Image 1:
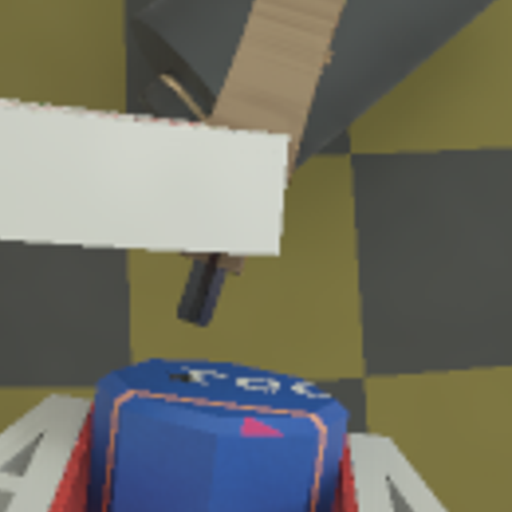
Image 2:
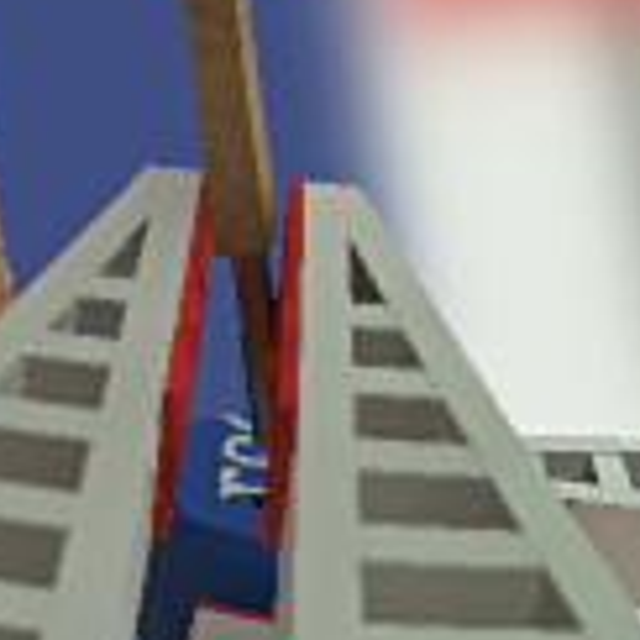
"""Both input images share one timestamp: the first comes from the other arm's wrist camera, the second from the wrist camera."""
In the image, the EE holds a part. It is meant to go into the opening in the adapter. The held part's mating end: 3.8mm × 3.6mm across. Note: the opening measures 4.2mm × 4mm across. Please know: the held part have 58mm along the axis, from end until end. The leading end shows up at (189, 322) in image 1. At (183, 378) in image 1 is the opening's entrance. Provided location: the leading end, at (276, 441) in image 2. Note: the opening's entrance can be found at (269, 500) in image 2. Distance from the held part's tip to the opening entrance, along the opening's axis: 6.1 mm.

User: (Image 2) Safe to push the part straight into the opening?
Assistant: Not yet. Swing the part's back end 14° right and 11° to the near side, pivoting on its leading end. Twist it 3° counterclockwise, as seen from its back end. Then push it straight in.

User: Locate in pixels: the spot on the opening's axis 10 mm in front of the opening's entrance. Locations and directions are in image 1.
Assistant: (194, 286)

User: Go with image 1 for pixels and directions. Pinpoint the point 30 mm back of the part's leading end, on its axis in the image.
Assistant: (279, 60)

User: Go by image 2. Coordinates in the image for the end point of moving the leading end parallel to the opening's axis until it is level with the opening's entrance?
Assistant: (269, 500)

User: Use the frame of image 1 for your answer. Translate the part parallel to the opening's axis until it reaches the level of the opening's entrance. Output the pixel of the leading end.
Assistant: (183, 378)
